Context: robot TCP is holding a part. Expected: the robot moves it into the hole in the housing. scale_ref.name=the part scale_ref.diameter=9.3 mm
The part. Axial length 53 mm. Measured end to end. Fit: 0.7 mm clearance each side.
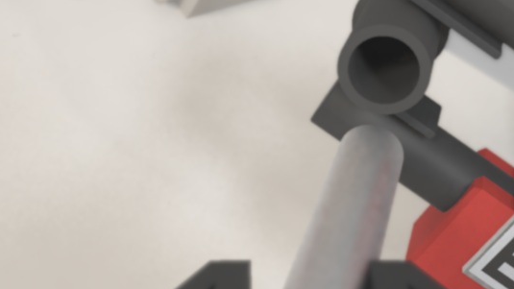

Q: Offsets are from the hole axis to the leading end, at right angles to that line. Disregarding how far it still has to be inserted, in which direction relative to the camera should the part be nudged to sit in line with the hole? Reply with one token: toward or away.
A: toward

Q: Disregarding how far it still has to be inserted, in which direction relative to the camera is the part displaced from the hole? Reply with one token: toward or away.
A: away

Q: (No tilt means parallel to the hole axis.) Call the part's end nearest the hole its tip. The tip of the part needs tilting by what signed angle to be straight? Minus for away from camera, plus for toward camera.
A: -2.1°

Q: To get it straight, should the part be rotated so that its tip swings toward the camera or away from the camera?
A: Away from the camera
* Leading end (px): [370, 154]
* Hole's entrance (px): [383, 70]
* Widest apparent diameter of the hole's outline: 72 px
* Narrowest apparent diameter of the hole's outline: 68 px
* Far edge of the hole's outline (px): [372, 102]
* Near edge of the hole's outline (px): [394, 37]
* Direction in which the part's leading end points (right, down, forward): [0.23, -0.49, 0.84]
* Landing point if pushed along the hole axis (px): [380, 124]
